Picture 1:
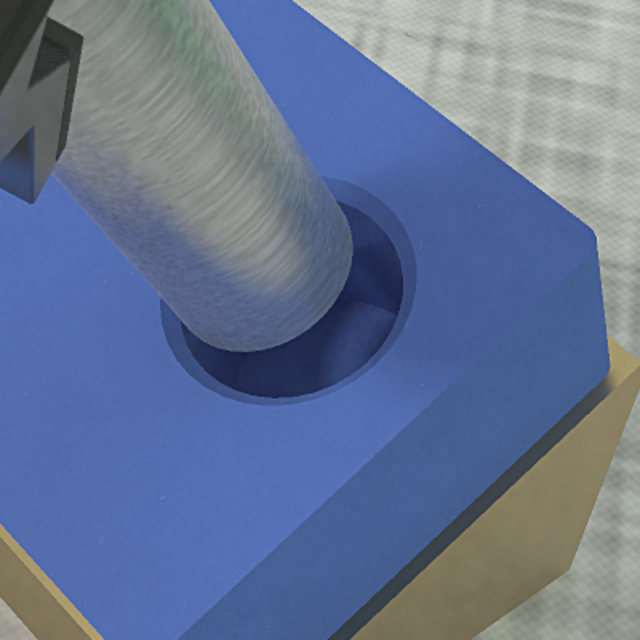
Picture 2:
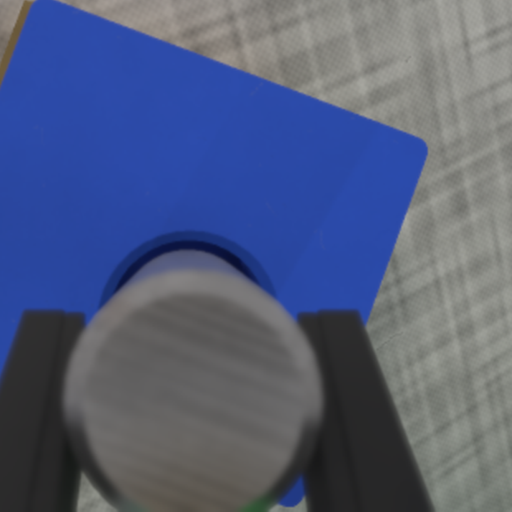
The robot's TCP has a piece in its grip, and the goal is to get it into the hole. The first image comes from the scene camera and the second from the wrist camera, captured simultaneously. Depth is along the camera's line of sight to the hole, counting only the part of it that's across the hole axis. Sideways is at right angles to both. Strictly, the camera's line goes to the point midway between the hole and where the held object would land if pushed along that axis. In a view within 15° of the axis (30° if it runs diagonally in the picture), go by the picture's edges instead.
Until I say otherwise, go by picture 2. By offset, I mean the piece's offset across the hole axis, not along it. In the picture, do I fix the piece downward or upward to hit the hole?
Fix it downward in the picture.

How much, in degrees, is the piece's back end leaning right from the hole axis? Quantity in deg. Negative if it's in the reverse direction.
-4

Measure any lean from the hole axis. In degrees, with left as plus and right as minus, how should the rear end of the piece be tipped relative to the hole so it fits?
-4°
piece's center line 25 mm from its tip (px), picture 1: (186, 165)
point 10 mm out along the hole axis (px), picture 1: (268, 246)
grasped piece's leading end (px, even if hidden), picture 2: (187, 318)
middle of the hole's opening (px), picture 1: (286, 287)
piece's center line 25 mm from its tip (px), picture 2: (188, 335)
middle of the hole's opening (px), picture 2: (189, 322)
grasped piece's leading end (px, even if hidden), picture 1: (266, 272)
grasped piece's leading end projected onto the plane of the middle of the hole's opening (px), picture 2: (186, 313)

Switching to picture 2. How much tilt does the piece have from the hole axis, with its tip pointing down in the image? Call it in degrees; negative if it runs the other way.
7

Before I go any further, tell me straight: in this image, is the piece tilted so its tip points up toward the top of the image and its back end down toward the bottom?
No
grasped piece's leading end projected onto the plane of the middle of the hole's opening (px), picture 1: (273, 286)
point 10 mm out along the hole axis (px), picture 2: (193, 336)

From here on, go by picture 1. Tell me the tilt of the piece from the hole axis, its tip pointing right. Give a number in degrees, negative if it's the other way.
7

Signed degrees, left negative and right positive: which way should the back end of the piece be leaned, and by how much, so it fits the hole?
+7°
